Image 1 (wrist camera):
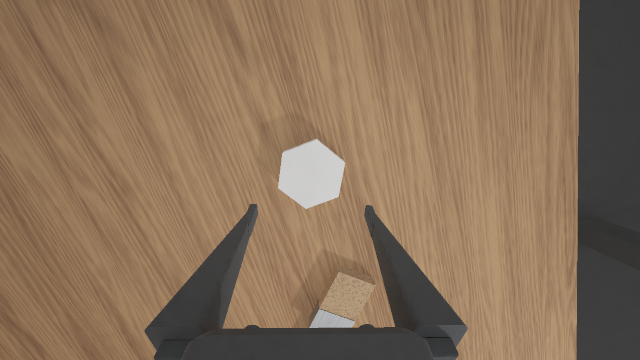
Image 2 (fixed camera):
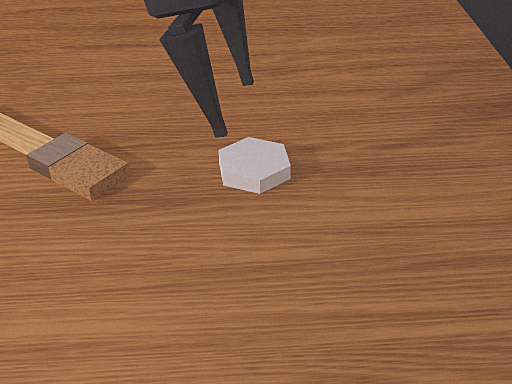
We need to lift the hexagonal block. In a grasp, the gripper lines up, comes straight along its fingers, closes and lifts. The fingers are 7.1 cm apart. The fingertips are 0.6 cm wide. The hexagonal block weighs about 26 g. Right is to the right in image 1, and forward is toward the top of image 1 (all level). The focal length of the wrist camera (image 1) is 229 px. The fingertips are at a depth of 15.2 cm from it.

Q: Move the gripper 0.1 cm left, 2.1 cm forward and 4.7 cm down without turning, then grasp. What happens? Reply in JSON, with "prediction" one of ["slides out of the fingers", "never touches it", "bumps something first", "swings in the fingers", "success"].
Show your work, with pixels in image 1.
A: Open fingertips: (268, 164) and (353, 165)
Their height above the table: 0.8 cm
Way in: clear.
The fingers overlap it by 0.5 cm from their tips.
Width at the pads: 5.2 cm
Once gripped, the pads press on it head-on.
Weight: about 26 g
Center of mass: (311, 173)
The pads can hold that.
Answer: {"prediction": "success"}

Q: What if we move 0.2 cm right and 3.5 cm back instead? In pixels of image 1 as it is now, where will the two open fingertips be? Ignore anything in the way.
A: (264, 256) and (365, 256)

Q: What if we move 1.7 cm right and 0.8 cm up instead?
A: (282, 213) and (393, 214)
